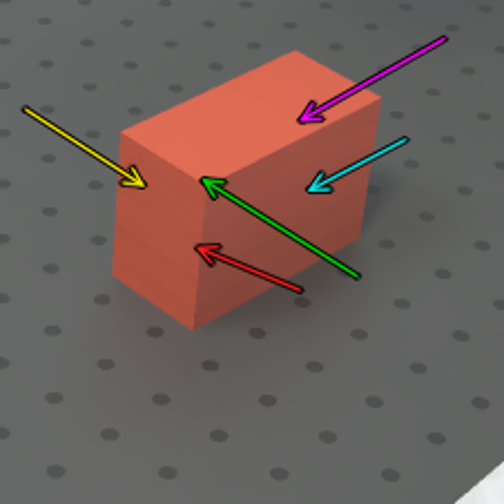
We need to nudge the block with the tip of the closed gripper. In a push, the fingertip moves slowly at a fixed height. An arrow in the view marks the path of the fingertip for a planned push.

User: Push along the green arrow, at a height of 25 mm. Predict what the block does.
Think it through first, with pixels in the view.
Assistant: The push goes from [357, 276] to [204, 180].
In the view, it goes mostly left.
The center of mass is at [245, 187]. Projected to the push's height, it's at [247, 170].
The push's line passes below the center of mass.
Pushing left, below the center of mass, turns it clockwise.
Answer: It slides, and turns clockwise by about 35° (seen from above).
